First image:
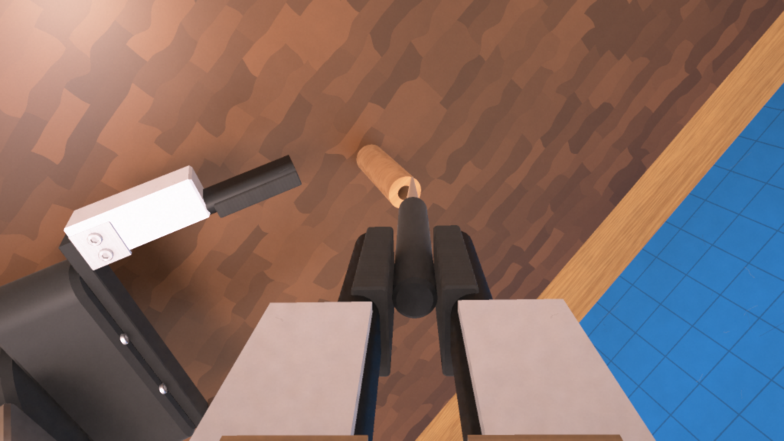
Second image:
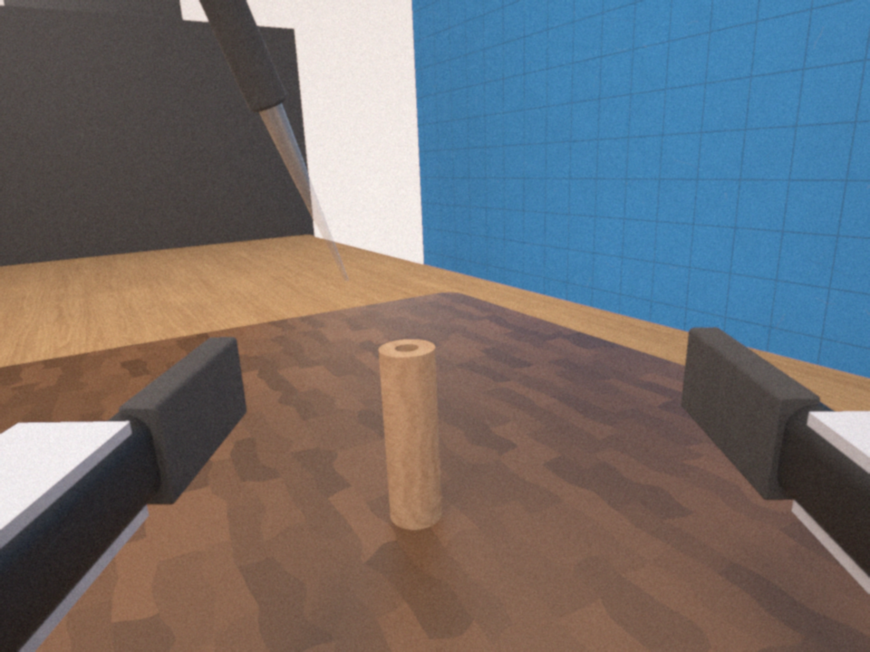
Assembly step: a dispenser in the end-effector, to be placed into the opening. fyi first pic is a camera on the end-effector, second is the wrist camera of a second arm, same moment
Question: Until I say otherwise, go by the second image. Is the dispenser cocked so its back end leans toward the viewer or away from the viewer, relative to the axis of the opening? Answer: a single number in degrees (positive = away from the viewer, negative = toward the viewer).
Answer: -16
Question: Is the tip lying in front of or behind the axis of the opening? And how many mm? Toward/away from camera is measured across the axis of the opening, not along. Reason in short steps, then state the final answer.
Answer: The second image: tip at [346, 280], opening at [406, 347]
The first image: tip at [412, 178], opening at [405, 192]
Let g be the gap along the axis, d the offset away from the second image's camera, and s the offset to the right in the second image
s ≈ -17.4 mm
In the second image it looks 22.1 mm out along the axis: 0.95 g + 0.31 d + 0.02 s = 22.1
In the first image it looks -7.3 mm across the axis (down is positive): -0.96 d + 0.28 s = -7.3
Solving: g = 22.8 mm, d = 2.5 mm
Final answer: behind, 2.5 mm
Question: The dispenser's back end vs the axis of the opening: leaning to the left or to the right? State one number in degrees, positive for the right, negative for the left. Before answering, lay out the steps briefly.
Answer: Tip at [346, 280]
50 mm back along its center line: [276, 122]
If it were straight, that would be at [332, 109]
The difference has a component of 51.7 px to the left
At about 3.68 px/mm, that's 51.7 / 3.68 = 14.0 mm
Its back end leans asin(14.0 / 50) = 16° that way, so its tip points to the right
Final answer: -16
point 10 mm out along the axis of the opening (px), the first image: [412, 199]
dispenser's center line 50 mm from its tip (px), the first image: [412, 206]
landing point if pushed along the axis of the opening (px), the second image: [352, 349]
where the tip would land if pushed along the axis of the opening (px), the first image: [395, 163]
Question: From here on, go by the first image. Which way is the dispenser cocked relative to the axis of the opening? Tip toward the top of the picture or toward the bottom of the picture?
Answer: down
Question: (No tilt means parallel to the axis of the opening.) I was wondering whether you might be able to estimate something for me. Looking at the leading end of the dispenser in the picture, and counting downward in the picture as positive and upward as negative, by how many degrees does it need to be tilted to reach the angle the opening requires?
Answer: -8°
